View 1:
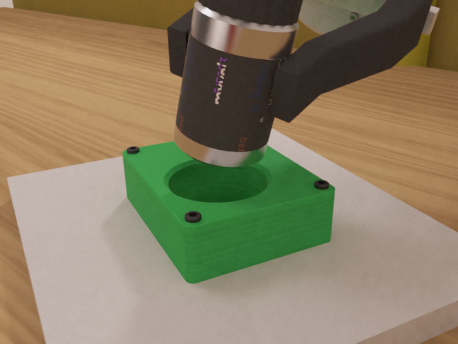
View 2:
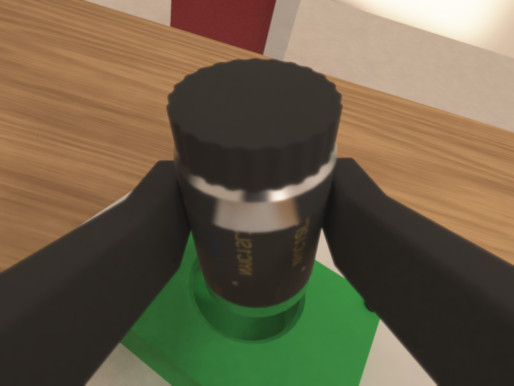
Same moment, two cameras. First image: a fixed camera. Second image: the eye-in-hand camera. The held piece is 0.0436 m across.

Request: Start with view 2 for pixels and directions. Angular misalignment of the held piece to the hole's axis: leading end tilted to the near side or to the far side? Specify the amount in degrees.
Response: Far side, 5.3 degrees
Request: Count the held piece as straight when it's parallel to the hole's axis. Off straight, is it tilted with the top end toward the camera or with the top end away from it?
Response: Top toward
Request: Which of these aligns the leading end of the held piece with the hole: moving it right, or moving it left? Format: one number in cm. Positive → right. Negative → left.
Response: -0.06
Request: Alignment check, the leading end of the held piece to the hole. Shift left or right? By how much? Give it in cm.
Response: Left, 0.06 cm
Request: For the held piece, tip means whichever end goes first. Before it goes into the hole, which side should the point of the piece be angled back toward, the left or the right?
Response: It should be angled back toward the left.
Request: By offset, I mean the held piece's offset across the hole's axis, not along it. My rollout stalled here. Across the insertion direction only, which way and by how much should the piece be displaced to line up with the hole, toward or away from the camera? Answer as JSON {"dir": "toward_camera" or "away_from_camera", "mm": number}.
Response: {"dir": "away_from_camera", "mm": 1.3}
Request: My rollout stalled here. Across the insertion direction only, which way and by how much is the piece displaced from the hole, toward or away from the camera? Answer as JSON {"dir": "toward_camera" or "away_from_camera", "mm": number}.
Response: {"dir": "toward_camera", "mm": 1.3}
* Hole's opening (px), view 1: [218, 177]
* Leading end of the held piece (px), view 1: [218, 146]
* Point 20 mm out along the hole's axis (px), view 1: [217, 138]
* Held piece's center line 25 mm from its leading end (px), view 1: [229, 97]
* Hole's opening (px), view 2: [248, 282]
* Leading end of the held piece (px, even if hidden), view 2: [257, 266]
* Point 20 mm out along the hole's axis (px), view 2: [259, 257]
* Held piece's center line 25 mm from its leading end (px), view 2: [256, 228]
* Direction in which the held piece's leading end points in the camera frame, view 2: [0.01, 0.70, 0.72]
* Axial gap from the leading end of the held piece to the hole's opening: 1.55 cm
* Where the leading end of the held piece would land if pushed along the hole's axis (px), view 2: [249, 285]
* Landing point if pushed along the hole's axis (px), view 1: [219, 176]
